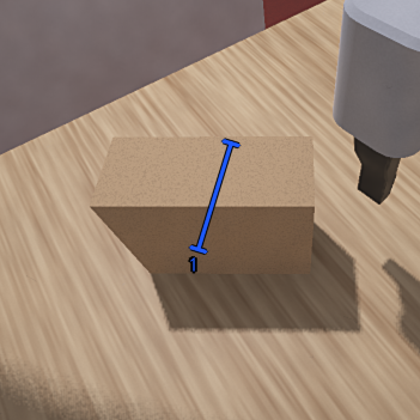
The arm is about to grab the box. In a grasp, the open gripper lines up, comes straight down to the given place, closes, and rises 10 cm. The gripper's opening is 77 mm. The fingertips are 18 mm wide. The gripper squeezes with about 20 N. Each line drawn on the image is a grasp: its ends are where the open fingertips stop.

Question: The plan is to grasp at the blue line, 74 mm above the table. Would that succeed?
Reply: Yes.
